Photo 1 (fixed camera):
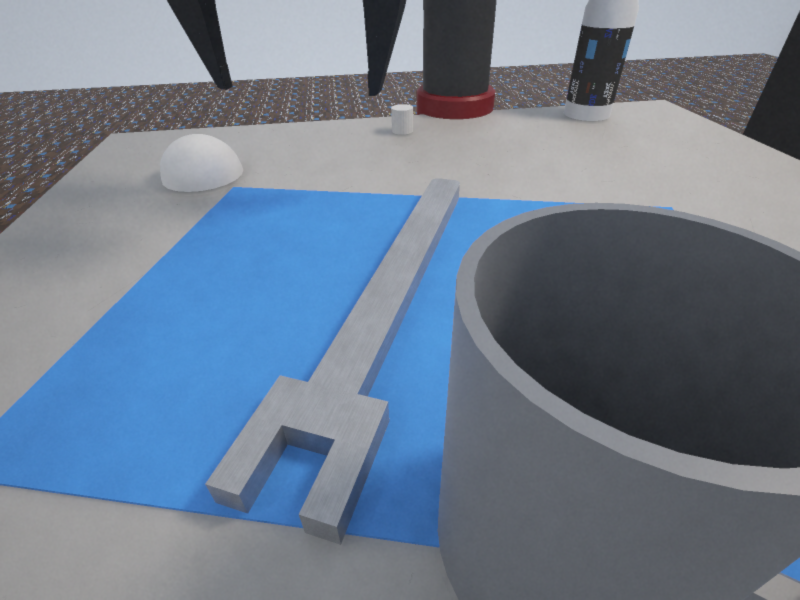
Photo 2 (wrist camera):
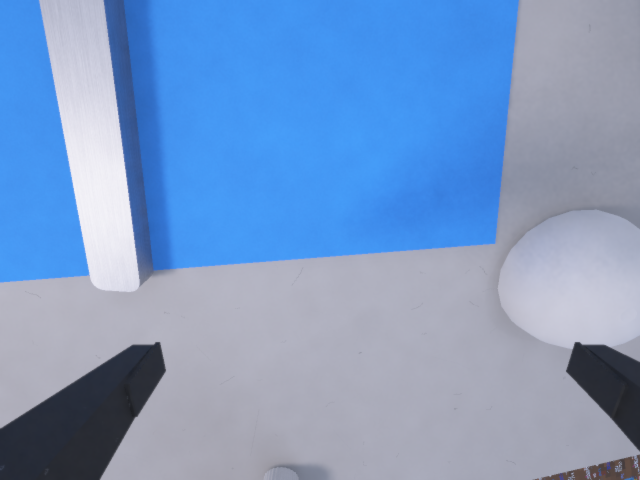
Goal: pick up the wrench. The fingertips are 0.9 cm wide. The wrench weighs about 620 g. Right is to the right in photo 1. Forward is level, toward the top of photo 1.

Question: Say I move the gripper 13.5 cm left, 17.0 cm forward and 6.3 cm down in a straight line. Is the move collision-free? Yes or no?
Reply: Yes
